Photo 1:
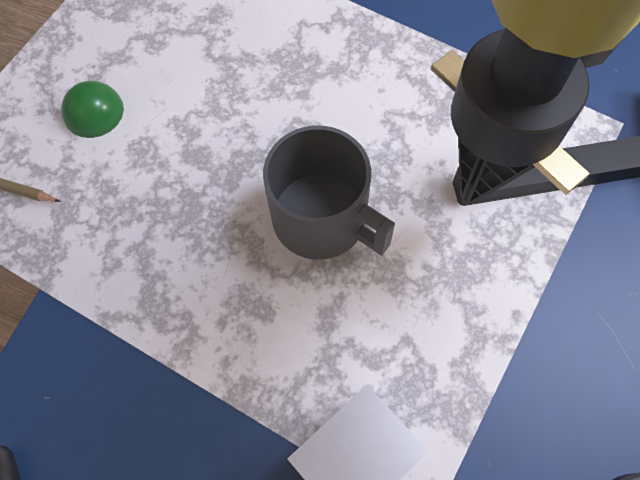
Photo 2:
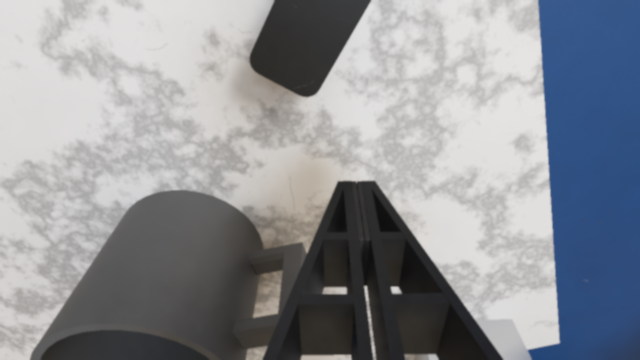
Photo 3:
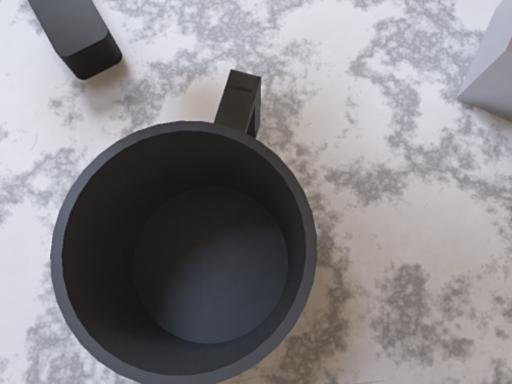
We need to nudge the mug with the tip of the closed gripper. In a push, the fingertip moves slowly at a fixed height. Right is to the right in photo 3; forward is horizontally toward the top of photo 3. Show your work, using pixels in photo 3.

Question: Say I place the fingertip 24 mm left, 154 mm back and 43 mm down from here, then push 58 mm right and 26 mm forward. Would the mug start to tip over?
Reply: Center of mass: (207, 243)
Path: (70, 351) to (212, 286)
The push is 26 mm up, and the edge of the base is 37 mm past the center of mass.
Tipping takes table friction over about 1.4, and most tables have less.
Answer: No
